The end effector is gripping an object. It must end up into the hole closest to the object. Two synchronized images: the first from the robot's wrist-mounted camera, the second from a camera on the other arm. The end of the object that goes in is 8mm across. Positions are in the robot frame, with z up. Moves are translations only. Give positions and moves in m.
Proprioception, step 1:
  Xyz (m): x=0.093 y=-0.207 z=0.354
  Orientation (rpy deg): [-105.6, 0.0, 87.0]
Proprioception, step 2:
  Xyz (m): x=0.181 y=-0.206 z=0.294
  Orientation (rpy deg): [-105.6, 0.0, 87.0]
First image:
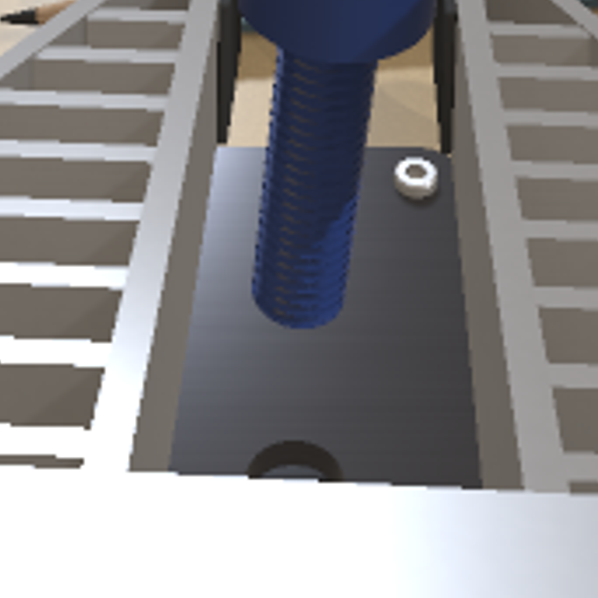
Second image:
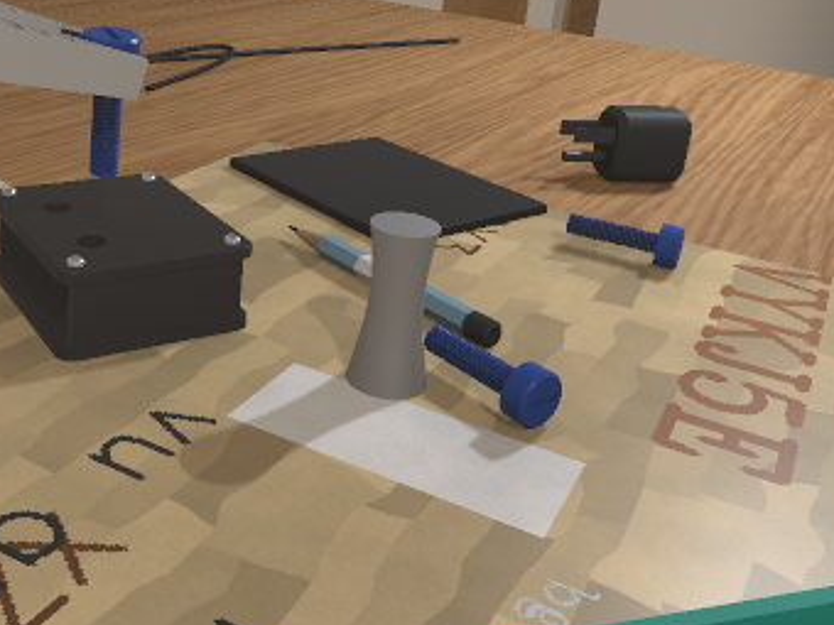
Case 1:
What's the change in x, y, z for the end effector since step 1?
x=0.088 y=0.001 z=-0.060
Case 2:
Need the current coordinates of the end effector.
x=0.181 y=-0.206 z=0.294
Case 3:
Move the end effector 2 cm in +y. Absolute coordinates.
x=0.181 y=-0.186 z=0.294
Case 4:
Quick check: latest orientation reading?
[-105.6, 0.0, 87.0]
